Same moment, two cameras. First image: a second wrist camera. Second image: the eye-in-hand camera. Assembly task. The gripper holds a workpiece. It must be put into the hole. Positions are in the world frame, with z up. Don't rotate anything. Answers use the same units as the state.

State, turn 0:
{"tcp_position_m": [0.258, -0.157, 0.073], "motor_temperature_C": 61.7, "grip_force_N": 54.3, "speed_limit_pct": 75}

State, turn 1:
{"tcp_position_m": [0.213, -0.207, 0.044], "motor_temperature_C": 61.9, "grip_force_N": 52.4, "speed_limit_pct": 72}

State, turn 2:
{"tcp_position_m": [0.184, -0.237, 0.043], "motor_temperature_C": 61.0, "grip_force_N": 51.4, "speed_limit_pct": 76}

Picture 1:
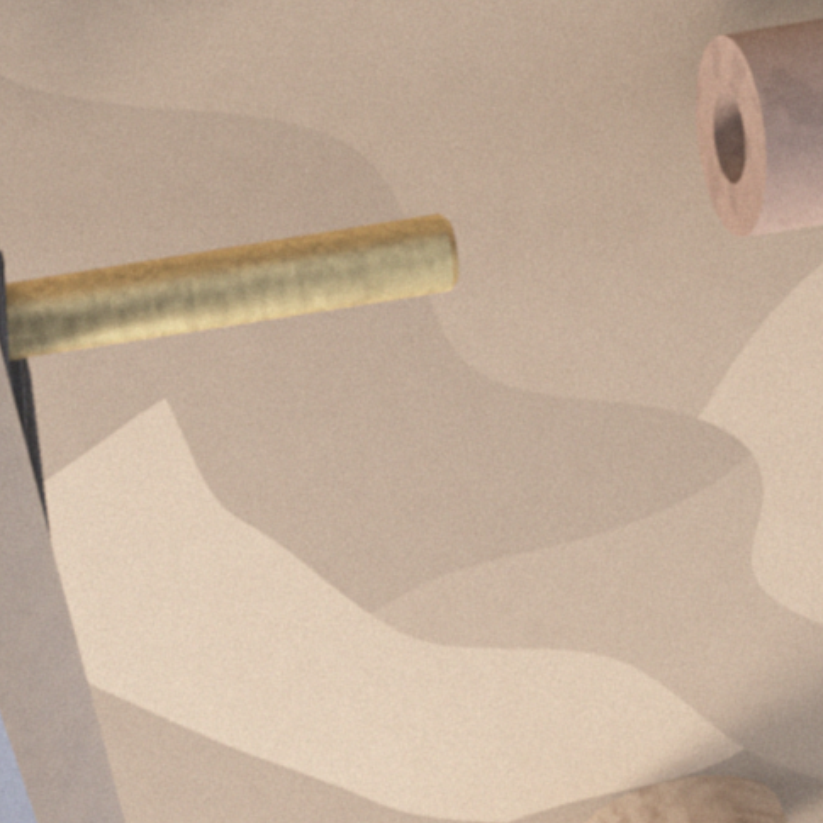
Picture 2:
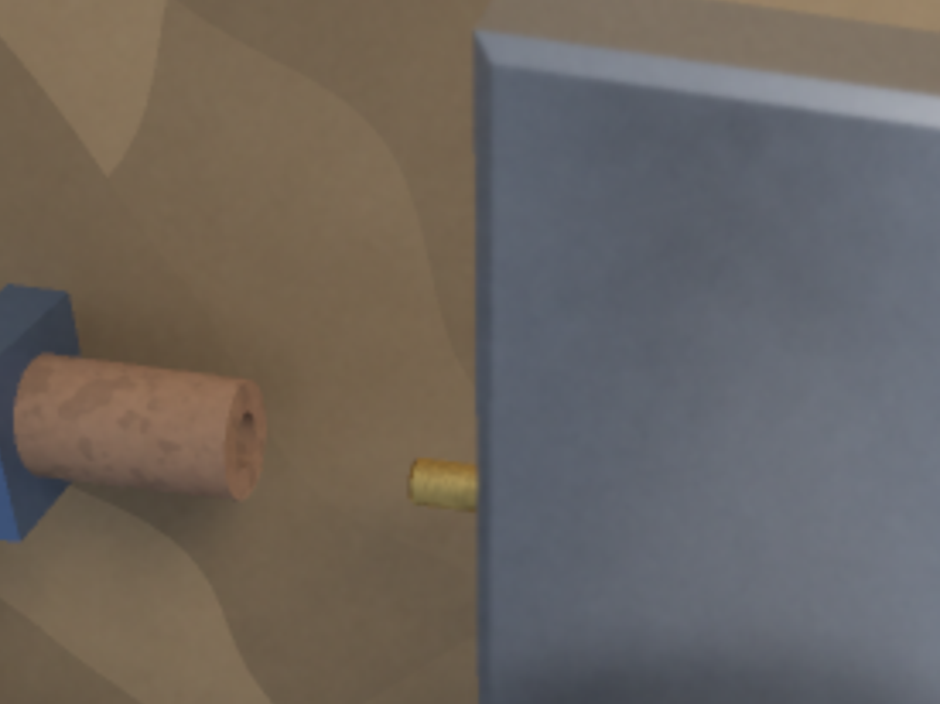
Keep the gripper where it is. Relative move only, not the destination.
[0.000, 0.000, 0.000]

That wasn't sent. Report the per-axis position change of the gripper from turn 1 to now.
[-0.029, -0.030, -0.001]
